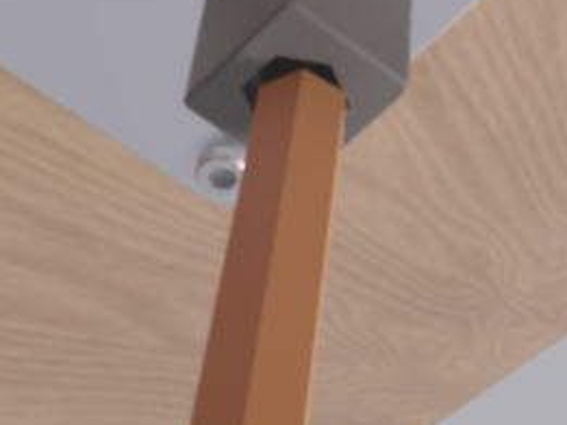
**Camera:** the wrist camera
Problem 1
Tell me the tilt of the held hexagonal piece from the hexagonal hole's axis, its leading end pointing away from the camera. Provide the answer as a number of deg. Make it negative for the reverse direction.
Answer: 6
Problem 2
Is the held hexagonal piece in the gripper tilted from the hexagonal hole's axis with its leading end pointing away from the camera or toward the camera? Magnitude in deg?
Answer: away, 6 degrees
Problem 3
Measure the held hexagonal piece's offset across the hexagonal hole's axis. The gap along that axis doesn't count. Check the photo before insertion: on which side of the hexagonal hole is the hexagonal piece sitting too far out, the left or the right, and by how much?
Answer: The right, 0.6 mm
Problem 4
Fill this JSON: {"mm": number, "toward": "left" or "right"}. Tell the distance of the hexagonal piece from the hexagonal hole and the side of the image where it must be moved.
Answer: {"mm": 0.6, "toward": "left"}
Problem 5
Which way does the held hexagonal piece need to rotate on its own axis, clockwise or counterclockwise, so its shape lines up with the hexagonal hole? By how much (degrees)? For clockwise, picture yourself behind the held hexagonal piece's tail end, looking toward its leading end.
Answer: counterclockwise, 22 degrees
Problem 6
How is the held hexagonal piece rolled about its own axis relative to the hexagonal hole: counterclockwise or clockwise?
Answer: clockwise
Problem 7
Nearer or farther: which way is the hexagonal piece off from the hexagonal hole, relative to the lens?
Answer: Farther
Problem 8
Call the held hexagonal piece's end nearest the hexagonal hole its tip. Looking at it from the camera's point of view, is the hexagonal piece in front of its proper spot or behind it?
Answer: behind
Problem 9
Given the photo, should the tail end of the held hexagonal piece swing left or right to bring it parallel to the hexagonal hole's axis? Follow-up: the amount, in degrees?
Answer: right, 1 degree
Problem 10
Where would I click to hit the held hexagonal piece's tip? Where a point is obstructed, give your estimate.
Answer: [301, 110]
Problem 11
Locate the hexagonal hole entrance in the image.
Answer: [295, 97]
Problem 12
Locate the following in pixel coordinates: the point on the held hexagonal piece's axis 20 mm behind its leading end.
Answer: [277, 257]
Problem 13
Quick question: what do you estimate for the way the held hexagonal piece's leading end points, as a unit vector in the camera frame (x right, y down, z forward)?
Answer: [0.04, -0.46, 0.89]
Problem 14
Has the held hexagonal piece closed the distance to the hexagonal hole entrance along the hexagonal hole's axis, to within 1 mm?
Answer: yes
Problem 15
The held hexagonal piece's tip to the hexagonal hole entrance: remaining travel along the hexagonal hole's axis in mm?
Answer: 0.6 mm
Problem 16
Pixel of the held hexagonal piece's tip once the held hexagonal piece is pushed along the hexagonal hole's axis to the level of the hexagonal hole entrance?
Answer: [302, 106]
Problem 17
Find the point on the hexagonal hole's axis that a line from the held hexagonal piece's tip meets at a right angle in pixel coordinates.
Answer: [294, 101]
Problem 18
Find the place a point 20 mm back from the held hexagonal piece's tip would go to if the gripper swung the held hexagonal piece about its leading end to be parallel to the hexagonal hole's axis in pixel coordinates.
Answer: [281, 280]
